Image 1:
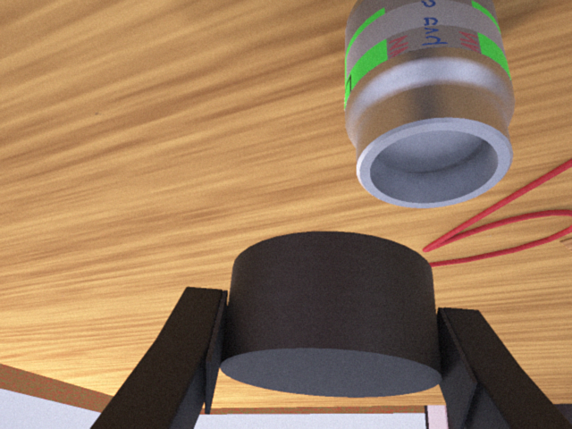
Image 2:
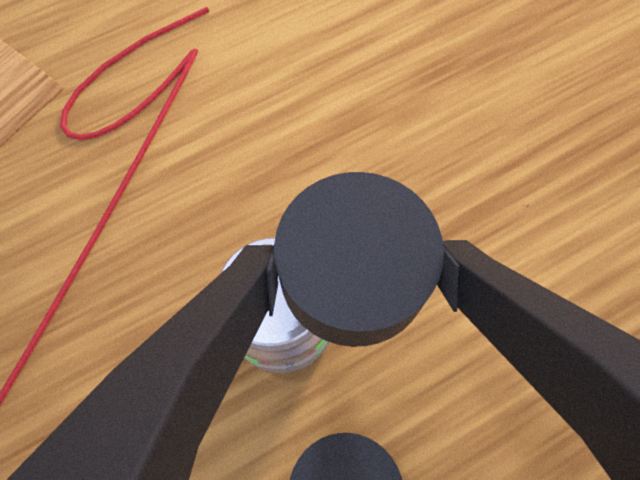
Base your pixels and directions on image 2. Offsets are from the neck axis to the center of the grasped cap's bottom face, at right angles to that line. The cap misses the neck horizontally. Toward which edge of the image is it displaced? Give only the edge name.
right
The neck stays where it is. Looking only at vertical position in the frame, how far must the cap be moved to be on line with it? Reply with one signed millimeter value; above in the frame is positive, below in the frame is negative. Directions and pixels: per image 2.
+5.2 mm
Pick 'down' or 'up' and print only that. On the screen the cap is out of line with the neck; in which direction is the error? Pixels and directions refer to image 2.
down
